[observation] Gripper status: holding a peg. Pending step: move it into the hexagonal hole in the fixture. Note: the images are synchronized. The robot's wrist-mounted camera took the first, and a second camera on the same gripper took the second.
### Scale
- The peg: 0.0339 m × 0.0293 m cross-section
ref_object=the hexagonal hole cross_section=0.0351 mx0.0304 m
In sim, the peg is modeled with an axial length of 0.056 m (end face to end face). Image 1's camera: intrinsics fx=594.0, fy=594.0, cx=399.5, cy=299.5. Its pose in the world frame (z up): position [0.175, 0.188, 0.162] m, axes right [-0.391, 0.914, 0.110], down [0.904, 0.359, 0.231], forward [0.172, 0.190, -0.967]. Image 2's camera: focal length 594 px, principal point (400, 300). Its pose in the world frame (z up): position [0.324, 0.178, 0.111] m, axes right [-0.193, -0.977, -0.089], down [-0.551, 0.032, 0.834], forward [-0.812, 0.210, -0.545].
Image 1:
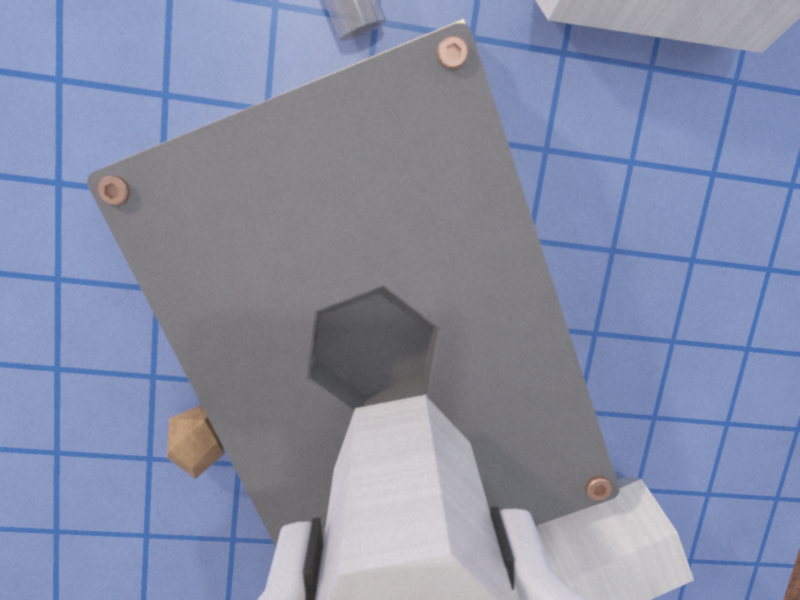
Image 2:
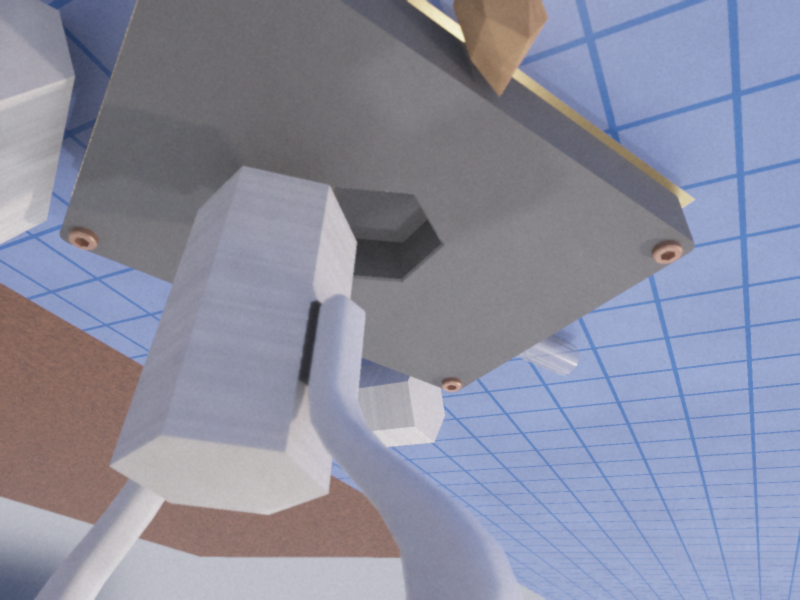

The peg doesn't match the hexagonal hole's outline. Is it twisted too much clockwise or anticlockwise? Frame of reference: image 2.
clockwise
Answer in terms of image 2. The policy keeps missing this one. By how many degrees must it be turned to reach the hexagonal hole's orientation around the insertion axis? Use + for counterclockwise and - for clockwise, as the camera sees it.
10°
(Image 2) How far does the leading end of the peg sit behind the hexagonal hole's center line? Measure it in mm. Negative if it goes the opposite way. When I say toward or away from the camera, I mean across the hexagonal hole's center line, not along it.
-10.6
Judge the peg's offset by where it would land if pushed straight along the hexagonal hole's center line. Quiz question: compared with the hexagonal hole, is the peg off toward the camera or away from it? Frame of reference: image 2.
Toward it
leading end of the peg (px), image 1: (402, 455)
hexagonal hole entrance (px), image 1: (373, 354)
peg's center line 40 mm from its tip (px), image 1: (408, 570)
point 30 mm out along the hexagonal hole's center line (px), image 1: (370, 406)
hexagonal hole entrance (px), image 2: (370, 238)
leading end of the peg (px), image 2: (279, 226)
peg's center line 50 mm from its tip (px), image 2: (229, 445)
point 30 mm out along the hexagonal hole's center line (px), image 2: (360, 341)
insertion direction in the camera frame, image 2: [0.04, -0.79, 0.61]
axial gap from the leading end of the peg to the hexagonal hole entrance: 10.7 mm
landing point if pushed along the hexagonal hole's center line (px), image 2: (287, 192)
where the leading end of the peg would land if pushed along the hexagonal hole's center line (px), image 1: (400, 434)
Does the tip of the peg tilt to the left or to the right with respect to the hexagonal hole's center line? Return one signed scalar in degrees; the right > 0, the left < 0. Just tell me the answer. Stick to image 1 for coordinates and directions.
0
